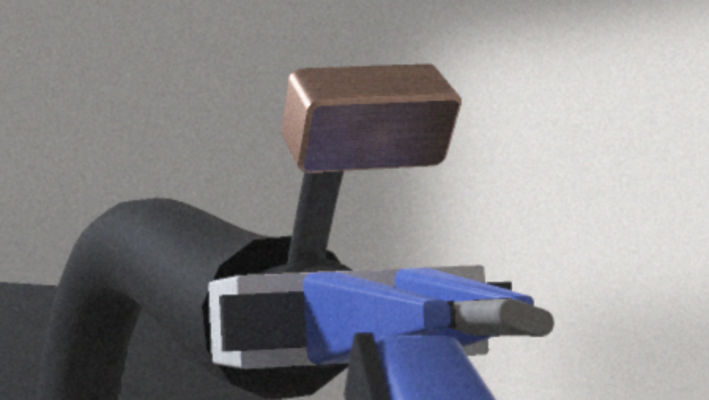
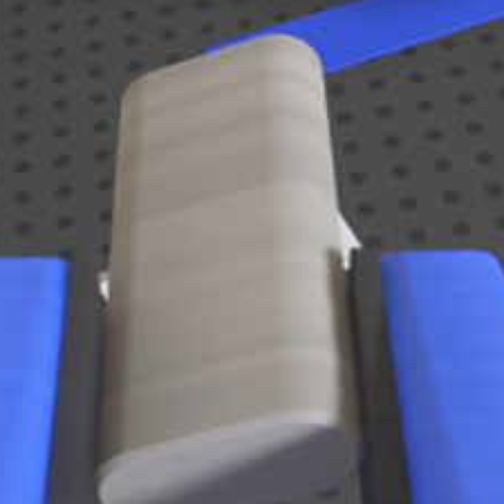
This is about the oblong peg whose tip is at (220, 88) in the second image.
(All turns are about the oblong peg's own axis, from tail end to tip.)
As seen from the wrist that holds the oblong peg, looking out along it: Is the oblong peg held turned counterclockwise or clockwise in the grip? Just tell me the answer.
counterclockwise

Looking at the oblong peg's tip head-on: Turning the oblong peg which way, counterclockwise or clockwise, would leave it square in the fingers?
counterclockwise

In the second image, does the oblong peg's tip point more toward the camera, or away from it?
away

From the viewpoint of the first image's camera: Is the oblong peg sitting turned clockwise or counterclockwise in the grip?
clockwise

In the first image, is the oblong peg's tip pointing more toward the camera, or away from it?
toward

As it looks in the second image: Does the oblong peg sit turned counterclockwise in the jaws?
yes
